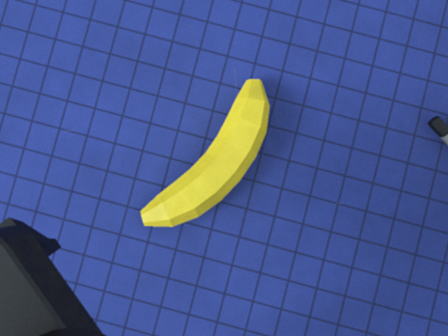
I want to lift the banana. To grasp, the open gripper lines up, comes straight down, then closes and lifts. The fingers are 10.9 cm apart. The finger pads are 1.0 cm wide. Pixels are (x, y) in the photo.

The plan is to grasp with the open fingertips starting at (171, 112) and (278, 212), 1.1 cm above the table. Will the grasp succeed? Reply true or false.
true
